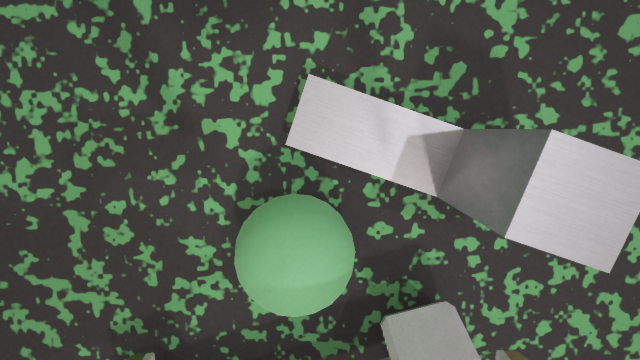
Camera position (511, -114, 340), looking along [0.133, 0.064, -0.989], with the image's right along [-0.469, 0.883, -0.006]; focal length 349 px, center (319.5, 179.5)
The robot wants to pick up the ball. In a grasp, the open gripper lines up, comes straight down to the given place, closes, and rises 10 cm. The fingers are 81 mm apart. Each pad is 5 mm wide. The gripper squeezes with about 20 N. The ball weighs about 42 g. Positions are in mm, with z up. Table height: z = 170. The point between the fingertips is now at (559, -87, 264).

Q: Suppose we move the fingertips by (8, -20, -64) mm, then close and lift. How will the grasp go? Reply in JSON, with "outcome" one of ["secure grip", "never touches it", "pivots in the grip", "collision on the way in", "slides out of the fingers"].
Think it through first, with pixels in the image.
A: Open fingertips: (175, 255) and (367, 253)
Their height above the table: 29 mm
Way in: clear.
The fingers overlap it by 22 mm from their tips.
Width at the pads: 49 mm
Once gripped, the pads press on it about 10° from head-on.
Weight: about 42 g
Center of mass: (295, 253), 1 mm horizontally from the middle of where it's gripped
The pads can hold that.
Answer: {"outcome": "secure grip"}

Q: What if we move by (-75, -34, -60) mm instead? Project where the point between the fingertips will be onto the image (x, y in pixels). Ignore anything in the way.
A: (336, 53)

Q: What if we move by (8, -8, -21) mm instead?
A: (289, 324)

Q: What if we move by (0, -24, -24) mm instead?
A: (254, 274)
